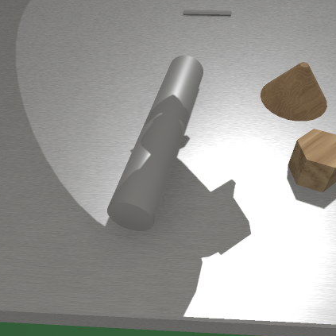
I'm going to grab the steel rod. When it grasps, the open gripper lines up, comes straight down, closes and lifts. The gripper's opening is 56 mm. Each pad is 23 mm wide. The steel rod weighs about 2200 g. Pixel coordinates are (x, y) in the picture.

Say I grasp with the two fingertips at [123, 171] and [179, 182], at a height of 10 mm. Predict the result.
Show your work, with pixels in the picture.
Way in: clear.
The fingers overlap it by 32 mm from their tips.
Width at the pads: 41 mm
Once gripped, the pads press on it head-on.
Weight: about 2200 g
Center of mass: [163, 131], 52 mm horizontally from the middle of where it's gripped
That's more twist than the pads can resist.
Answer: It swings in the fingers, since they grip too far from its center of mass.
